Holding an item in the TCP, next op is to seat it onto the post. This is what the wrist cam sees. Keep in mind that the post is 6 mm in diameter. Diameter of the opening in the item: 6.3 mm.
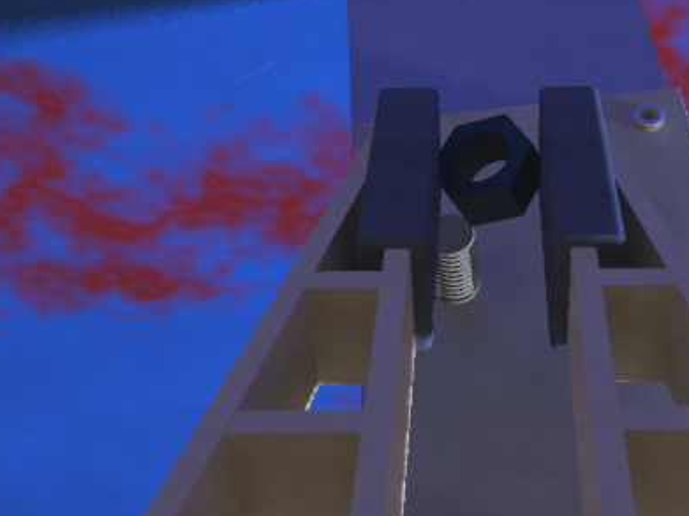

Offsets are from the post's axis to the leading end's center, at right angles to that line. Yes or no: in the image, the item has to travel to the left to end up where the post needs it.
Yes

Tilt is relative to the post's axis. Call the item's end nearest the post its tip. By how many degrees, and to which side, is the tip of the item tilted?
17° to the right

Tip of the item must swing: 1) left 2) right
1

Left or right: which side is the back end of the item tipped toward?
Left

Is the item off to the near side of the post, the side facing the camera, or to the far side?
near

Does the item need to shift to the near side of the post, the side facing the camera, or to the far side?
far

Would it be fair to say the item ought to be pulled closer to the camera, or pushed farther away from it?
pushed
